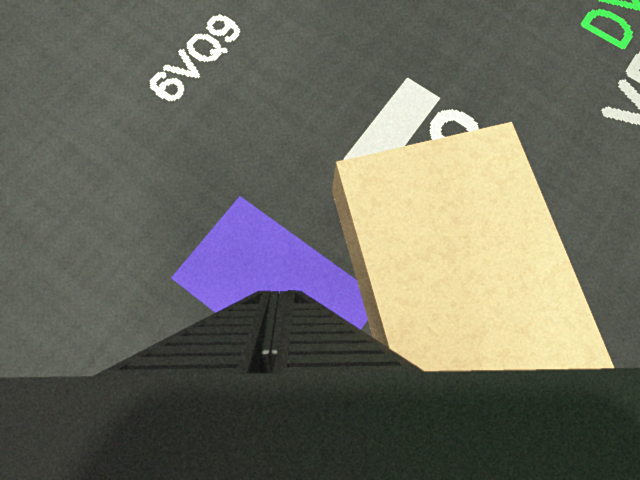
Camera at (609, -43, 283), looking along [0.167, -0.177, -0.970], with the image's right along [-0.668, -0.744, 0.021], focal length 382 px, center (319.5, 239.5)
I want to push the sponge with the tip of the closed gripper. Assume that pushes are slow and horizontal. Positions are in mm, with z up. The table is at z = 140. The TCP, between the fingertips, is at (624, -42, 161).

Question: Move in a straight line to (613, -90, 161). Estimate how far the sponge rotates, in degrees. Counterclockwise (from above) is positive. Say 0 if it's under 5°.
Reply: -13

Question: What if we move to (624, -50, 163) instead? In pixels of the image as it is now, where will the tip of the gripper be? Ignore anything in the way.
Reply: (298, 283)

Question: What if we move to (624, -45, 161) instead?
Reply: (286, 295)

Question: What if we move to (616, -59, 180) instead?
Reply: (340, 276)

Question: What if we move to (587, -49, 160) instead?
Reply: (377, 376)
